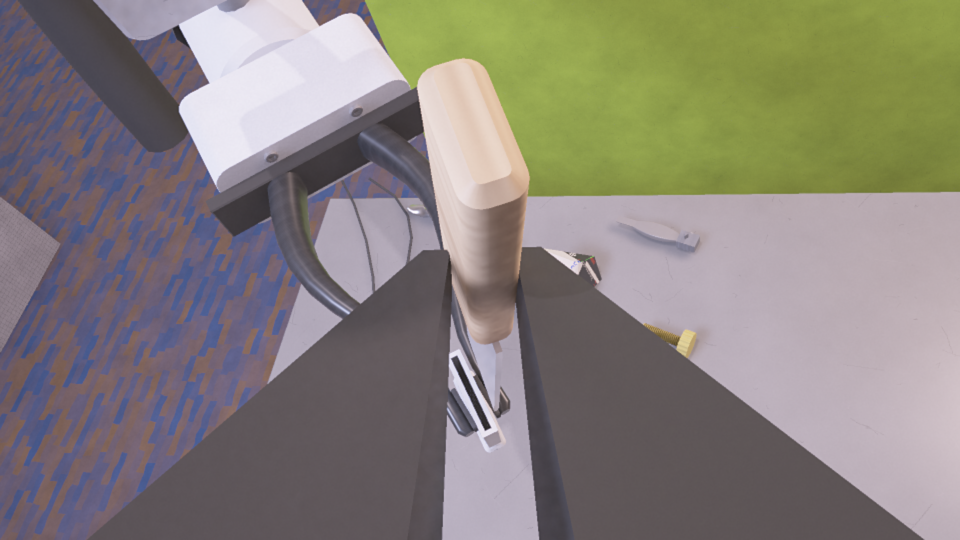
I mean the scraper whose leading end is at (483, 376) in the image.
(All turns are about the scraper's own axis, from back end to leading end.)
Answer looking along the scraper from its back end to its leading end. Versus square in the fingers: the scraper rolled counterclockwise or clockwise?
counterclockwise

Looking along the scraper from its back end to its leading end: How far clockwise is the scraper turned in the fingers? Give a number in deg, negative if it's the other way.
-17.6

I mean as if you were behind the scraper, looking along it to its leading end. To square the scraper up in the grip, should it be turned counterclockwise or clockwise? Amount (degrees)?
17.6° clockwise
